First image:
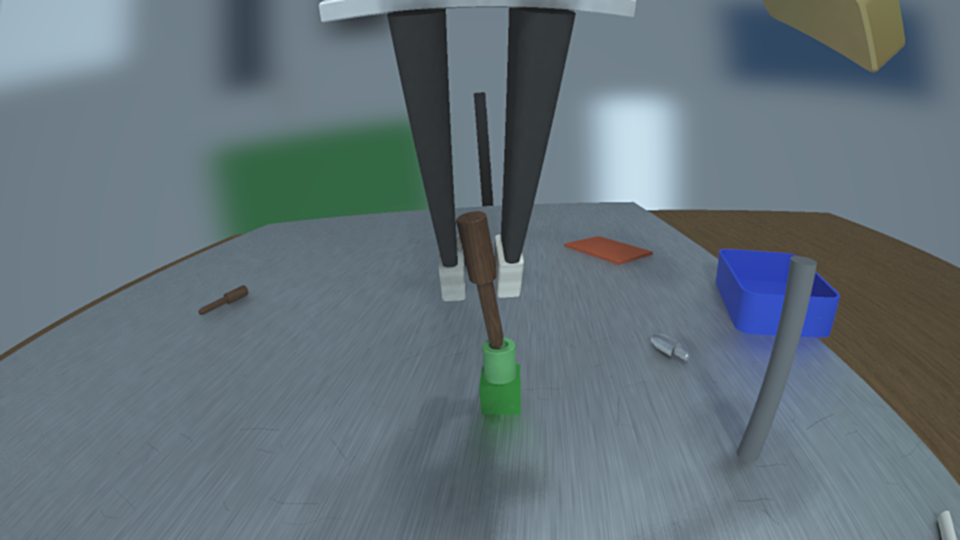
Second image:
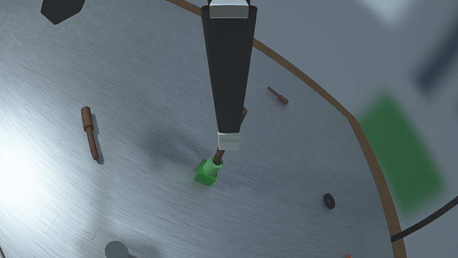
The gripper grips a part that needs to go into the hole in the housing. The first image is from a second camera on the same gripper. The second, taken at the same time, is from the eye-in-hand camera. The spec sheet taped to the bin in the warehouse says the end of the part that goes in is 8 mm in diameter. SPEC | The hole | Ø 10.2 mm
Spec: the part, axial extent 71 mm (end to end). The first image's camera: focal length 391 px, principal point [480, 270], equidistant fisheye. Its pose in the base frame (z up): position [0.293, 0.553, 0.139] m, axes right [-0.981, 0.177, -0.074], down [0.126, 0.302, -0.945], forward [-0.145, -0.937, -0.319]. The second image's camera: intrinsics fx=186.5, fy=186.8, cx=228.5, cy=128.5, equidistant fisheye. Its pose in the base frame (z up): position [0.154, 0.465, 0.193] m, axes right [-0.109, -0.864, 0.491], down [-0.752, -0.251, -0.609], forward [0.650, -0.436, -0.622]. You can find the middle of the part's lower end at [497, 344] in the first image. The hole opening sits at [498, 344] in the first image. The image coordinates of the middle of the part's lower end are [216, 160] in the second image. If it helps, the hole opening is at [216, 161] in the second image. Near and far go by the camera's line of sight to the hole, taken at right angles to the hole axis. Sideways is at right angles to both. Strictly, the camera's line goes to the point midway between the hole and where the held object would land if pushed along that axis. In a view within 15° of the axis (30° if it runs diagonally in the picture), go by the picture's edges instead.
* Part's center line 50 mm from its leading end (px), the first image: [479, 259]
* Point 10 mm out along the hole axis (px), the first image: [497, 327]
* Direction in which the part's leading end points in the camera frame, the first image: [0.18, 0.86, 0.47]
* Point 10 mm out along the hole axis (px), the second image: [221, 156]
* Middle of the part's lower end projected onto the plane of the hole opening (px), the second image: [215, 160]
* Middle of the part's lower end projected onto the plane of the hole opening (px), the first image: [497, 345]

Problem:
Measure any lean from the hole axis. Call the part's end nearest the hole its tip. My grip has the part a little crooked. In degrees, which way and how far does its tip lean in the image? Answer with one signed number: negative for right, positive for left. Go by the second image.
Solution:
-12°

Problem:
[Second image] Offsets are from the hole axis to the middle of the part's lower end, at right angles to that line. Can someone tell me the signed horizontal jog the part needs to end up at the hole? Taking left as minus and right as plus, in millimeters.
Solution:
+1.3 mm

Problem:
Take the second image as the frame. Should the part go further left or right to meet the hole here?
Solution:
right
